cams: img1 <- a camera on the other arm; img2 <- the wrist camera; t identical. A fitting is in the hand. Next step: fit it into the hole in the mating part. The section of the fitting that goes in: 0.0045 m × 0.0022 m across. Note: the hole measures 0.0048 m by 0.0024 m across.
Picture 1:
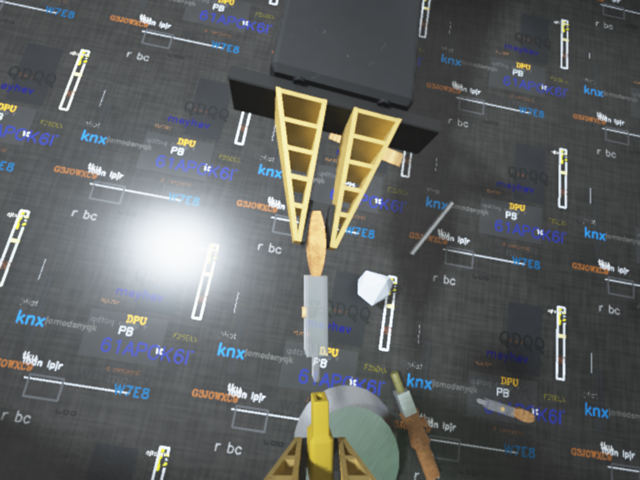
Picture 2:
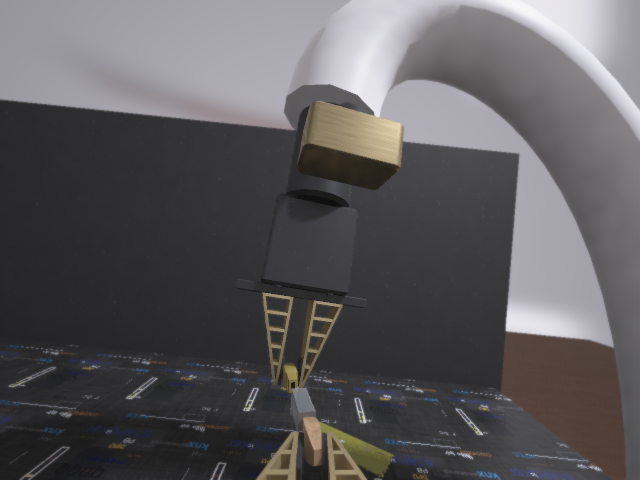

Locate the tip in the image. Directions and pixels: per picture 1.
[315, 380]

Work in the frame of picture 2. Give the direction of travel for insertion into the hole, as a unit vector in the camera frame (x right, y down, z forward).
[-0.20, 0.15, 0.97]

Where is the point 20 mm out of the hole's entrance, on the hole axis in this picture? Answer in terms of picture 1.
[319, 340]

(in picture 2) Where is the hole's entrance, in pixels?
[292, 386]

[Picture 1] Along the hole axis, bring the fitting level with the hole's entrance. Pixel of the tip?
[315, 396]

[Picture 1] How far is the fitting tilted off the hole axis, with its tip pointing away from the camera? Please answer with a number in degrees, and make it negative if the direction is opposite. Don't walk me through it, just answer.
-0.6

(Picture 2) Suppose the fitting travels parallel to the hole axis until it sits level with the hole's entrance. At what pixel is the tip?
[295, 386]

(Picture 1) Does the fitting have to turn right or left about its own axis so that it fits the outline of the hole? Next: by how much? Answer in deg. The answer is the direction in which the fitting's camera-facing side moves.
Can't tell exactly from this view: probably between 3.0 degrees left and 24.0 degrees right. A closer look or another angle would help.

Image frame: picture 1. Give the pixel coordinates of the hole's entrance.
[319, 396]

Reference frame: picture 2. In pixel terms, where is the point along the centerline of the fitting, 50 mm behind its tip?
[311, 439]

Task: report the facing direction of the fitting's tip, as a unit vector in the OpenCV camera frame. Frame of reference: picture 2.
[-0.20, 0.14, 0.97]

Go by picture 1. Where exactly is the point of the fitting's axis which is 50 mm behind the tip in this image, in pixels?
[315, 243]

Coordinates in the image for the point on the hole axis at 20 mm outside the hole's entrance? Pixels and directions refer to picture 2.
[297, 399]

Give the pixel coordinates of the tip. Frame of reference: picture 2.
[296, 390]
